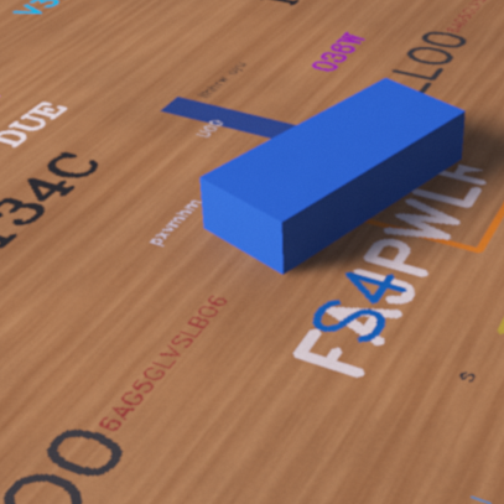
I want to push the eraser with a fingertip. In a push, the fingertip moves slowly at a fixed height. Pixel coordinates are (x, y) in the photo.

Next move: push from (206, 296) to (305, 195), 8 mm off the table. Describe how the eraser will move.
It slides along with almost no turn.
